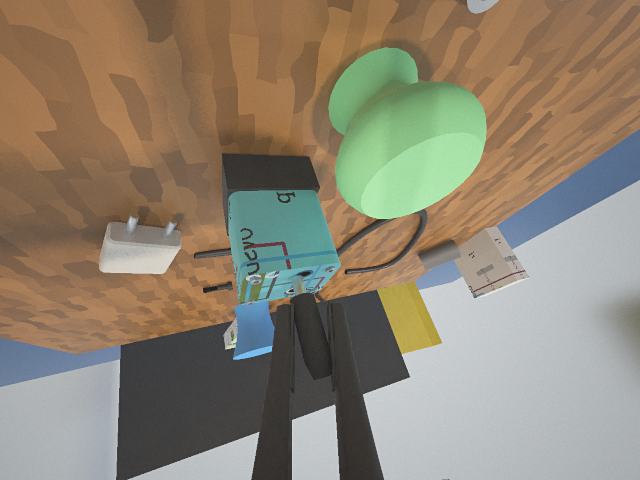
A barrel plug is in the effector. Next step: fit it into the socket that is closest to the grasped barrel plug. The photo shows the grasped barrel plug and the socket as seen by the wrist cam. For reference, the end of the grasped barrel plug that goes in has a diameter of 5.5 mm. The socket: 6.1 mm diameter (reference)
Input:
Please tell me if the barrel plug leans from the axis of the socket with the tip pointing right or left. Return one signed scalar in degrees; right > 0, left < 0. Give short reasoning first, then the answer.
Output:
Tip at [296, 276]
30 mm back along its center line: [313, 341]
If it were straight, that would be at [313, 342]
The difference has a component of 0.7 px right
At about 2.44 px/mm, that's 0.7 / 2.44 = 0.3 mm
Its tail end leans asin(0.3 / 30) = 1° that way, so its tip points left
Answer: -1
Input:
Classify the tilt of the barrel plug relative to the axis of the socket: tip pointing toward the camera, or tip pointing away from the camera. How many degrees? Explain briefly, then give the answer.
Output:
If it were straight, the barrel plug would be seen about 70° from end-on
It's seen about 64° from end-on
Its tail end leans 70 - 64 = 6° toward the camera, so its tip points away from the camera
Answer: 6° away
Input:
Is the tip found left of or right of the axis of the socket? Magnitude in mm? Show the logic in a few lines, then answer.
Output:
Tip at [296, 276], socket at [304, 274]
Gap along the axis ≈ 0.4 mm
Pushed straight in, it lands at [296, 276]
Its miss has a component of 8.4 px left
Scale that way ≈ 2.16 px/mm
Offset = 8.4 / 2.16 = 3.9 mm
Answer: 3.9 mm left
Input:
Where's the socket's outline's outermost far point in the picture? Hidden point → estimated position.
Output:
[304, 276]
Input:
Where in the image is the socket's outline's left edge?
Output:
[298, 275]
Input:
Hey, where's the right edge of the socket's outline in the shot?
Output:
[310, 272]
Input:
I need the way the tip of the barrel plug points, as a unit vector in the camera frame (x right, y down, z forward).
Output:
[-0.28, -0.82, 0.50]
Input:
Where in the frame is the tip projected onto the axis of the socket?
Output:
[304, 274]
